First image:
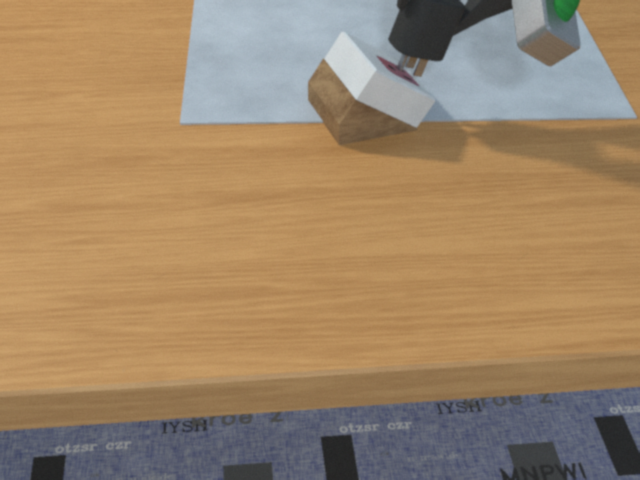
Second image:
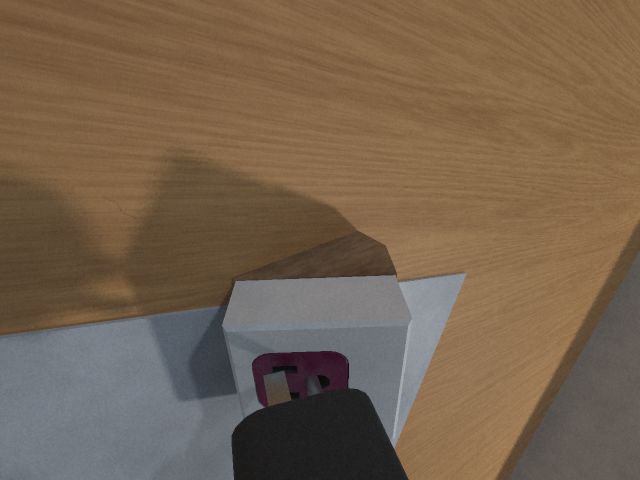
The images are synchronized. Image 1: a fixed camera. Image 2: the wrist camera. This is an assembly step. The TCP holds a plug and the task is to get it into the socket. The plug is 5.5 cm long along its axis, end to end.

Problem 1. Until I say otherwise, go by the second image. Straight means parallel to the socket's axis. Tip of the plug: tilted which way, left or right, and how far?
14° to the left
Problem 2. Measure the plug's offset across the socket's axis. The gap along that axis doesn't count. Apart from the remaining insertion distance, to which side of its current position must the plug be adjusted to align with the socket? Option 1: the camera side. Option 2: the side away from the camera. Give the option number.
2
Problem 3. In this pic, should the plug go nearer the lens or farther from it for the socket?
Farther
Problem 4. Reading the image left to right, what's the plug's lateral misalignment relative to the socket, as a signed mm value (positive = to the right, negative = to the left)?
-3.0 mm
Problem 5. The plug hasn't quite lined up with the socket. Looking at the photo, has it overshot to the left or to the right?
It has overshot to the left.
